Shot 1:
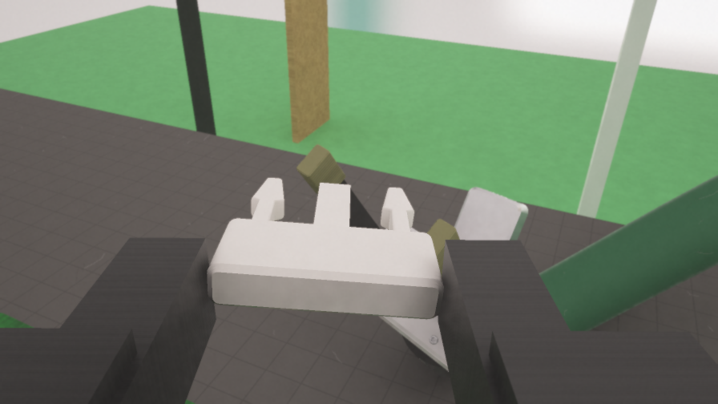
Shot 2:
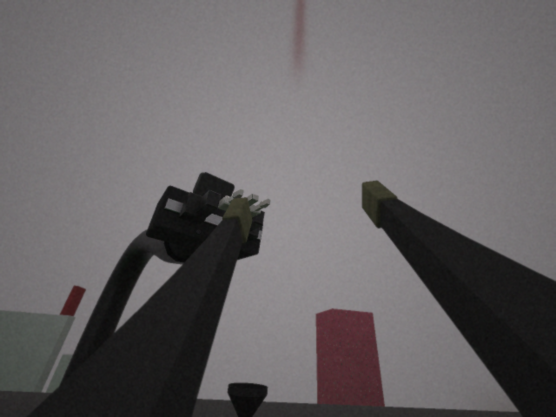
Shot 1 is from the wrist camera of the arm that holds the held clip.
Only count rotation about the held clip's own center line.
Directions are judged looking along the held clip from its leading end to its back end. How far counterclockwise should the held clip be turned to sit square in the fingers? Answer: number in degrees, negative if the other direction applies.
-4
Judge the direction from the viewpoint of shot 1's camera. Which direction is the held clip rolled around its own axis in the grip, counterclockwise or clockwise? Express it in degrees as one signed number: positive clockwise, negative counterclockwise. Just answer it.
4
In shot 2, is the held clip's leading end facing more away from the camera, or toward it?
toward
